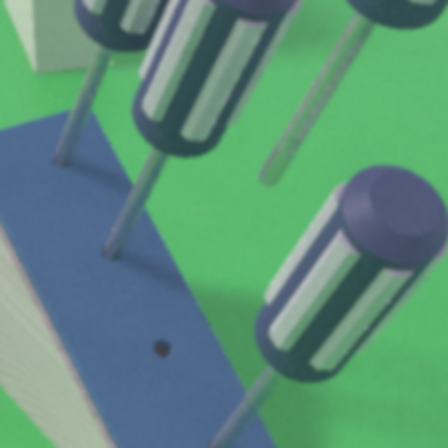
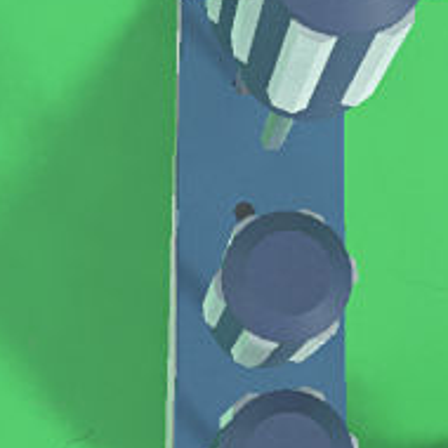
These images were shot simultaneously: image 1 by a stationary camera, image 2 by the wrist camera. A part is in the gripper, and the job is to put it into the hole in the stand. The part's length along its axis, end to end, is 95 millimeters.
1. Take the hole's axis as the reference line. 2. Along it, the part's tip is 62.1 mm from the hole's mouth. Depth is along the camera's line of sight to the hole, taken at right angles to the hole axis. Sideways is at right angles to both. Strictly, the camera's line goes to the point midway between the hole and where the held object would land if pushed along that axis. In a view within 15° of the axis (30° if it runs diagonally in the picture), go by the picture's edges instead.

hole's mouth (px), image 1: (163,348)
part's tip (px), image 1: (267,179)
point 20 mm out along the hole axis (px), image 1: (193,300)
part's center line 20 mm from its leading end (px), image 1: (310,110)
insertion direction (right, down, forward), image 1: [-0.25, 0.41, 0.88]
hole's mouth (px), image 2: (244,210)
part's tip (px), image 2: (272,139)
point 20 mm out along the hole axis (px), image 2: (252,191)
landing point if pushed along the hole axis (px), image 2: (244,209)
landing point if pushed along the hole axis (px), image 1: (163,349)
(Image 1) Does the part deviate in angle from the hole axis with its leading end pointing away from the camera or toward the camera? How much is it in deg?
0 degrees
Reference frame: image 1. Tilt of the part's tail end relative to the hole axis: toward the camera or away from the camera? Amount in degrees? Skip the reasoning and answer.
0 degrees
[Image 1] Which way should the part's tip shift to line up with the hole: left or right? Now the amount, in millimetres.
0.1 mm left
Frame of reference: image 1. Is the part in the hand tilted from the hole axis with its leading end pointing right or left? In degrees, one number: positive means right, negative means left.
0
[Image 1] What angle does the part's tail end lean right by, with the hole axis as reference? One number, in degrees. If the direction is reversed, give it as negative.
0
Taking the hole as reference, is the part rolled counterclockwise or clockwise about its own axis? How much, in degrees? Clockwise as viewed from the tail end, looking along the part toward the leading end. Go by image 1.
Can't tell exactly from this view: somewhere between 13 degrees clockwise and 15 degrees counterclockwise. I'd look again from closer, or from another side.
